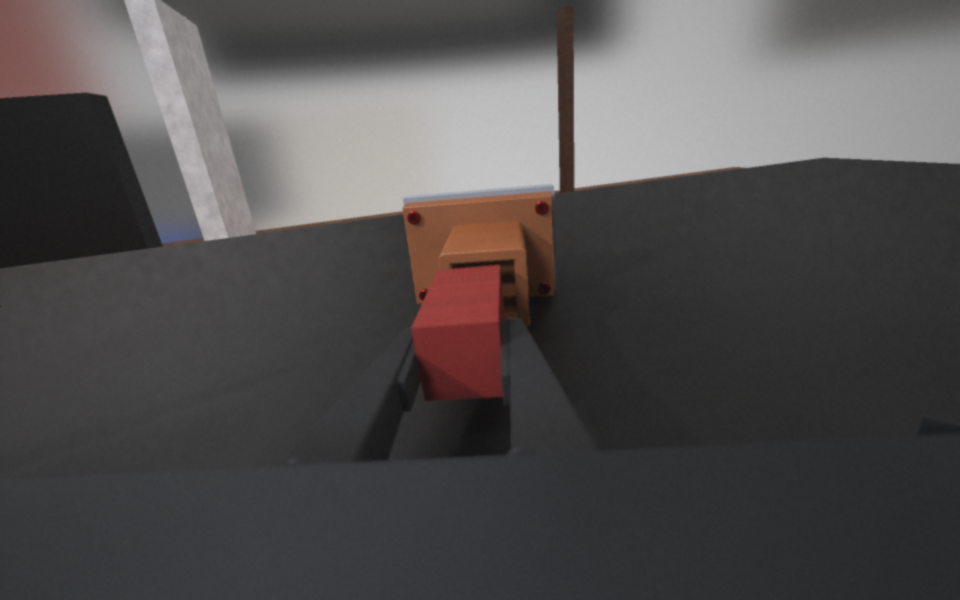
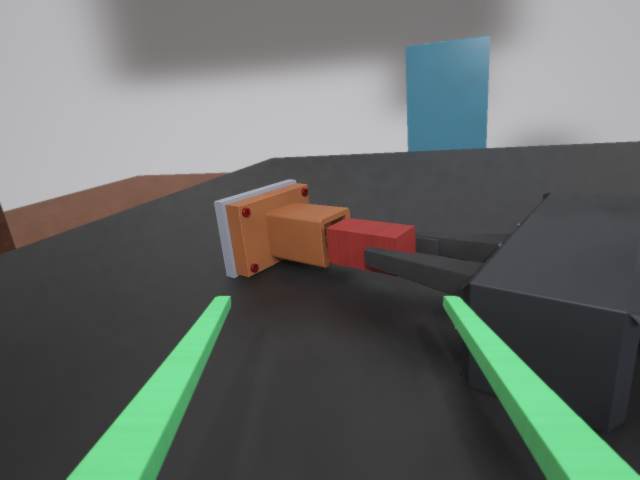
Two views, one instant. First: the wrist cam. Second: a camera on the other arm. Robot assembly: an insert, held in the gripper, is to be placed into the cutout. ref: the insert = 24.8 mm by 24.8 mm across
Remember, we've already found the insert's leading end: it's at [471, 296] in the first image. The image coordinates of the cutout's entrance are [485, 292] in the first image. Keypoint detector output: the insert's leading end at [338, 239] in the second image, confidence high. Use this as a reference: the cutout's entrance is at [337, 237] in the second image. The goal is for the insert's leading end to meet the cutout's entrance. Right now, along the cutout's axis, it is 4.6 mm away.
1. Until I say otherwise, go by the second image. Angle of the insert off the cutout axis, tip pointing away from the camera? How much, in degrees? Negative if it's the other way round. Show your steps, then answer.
Tip at [338, 239]
50 mm back along its center line: [403, 250]
If it were straight, that would be at [403, 250]
The difference has a component of 0.0 px away from the camera
At about 0.72 px/mm, that's 0.0 / 0.72 = 0.0 mm
Its rear end leans asin(0.0 / 50) = 0° that way
Answer: 0
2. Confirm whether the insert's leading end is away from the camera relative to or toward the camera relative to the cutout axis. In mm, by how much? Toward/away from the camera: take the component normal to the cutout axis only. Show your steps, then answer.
The second image: tip at [338, 239], cutout at [337, 237]
The first image: tip at [471, 296], cutout at [485, 292]
Let g be the gap along the axis, d the offset away from the second image's camera, and s the offset downward in the second image
s ≈ 1.7 mm
In the second image it looks 0.9 mm out along the axis: 0.82 g + 0.58 d = 0.9
In the first image it looks -5.2 mm across the axis (right is positive): 0.98 d - 0.21 s = -5.2
Solving: g = 4.6 mm, d = -4.9 mm
Answer: Toward, 4.9 mm
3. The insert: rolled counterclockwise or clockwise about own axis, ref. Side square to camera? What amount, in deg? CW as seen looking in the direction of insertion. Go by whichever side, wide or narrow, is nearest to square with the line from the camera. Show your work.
Across its tip, its midline runs from [336, 222] to [339, 256]
Square to the camera, that would run from [341, 222] to [335, 257]
So it's rolled about 24° counterclockwise
Answer: Counterclockwise, 24°
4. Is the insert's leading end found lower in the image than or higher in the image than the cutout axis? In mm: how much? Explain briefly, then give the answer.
Tip at [338, 239], cutout at [337, 237]
Gap along the axis ≈ 4.6 mm
Pushed straight in, it lands at [332, 239]
Its miss has a component of 2.4 px down in the image
Scale that way ≈ 1.42 px/mm
Offset = 2.4 / 1.42 = 1.7 mm
Answer: Lower, 1.7 mm
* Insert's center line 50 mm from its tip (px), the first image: [460, 359]
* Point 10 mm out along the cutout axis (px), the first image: [484, 301]
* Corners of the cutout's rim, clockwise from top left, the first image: [451, 265], [514, 261], [517, 318], [458, 322]
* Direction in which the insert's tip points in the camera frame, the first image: [0.05, -0.38, 0.92]
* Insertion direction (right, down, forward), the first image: [0.05, -0.38, 0.92]
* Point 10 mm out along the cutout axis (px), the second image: [349, 239]
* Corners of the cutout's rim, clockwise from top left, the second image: [325, 225], [346, 215], [348, 248], [328, 259]
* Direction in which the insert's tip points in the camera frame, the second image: [-0.78, -0.13, 0.61]
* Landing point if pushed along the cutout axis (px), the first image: [472, 292]
